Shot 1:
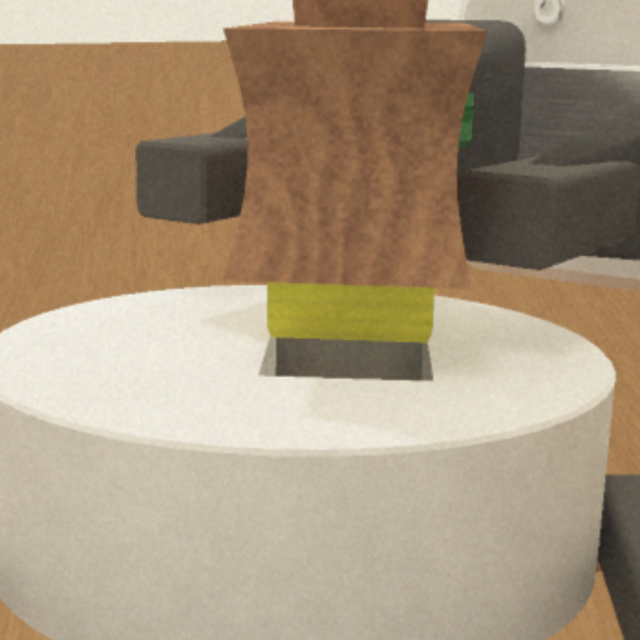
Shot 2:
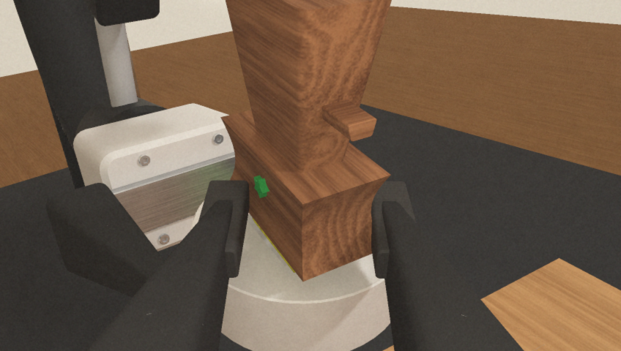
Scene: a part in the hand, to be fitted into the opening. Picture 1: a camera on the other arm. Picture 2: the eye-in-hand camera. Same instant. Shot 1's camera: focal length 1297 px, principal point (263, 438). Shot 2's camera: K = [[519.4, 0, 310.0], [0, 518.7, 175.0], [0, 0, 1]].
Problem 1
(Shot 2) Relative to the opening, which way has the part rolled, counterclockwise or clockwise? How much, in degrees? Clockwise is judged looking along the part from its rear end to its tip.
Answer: 2 degrees clockwise
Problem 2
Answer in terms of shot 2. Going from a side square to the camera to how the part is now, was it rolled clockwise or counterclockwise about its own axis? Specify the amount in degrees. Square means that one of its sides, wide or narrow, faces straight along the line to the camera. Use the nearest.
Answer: 29 degrees counterclockwise
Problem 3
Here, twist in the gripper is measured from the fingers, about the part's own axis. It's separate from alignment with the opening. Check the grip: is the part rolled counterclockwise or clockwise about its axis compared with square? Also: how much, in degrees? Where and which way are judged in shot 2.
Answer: 30 degrees counterclockwise
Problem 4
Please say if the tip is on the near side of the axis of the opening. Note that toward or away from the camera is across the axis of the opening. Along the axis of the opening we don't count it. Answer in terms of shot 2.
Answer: Yes
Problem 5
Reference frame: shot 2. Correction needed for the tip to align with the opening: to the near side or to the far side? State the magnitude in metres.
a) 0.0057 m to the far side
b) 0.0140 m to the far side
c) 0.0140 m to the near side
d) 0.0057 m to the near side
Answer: a
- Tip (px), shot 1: (354, 313)
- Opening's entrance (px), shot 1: (347, 345)
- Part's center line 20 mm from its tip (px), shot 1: (360, 122)
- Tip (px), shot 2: (298, 237)
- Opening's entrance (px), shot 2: (288, 229)
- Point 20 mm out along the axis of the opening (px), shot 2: (287, 170)
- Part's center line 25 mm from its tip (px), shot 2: (298, 159)
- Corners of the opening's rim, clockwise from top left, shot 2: (243, 215), (292, 198), (337, 244), (284, 266)
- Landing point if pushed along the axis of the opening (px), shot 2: (298, 242)
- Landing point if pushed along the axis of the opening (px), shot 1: (353, 331)
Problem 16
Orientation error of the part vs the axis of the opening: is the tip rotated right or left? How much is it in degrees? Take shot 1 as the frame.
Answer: 0 degrees
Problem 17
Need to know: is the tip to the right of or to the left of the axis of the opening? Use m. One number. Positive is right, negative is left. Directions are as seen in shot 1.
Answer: 0.0006
